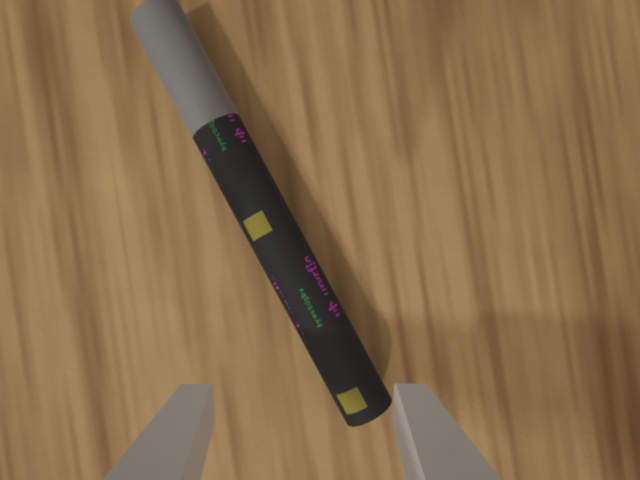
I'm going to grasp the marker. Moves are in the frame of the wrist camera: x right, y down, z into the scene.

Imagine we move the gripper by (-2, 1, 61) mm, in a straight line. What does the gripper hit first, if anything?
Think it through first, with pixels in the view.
Path of the gripper's tip: (304, 399) to (304, 346)
Height above the table: 42 mm to -19 mm
After 27 mm, a finger hits the marker at (376, 384).
Answer: The marker
